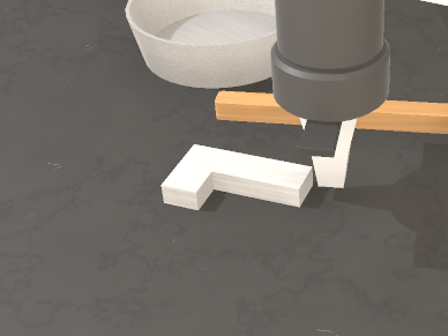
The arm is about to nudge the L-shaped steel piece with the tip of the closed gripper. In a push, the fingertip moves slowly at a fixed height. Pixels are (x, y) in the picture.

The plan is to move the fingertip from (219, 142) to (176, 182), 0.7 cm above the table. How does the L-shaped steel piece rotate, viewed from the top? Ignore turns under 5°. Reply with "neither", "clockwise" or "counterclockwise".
counterclockwise
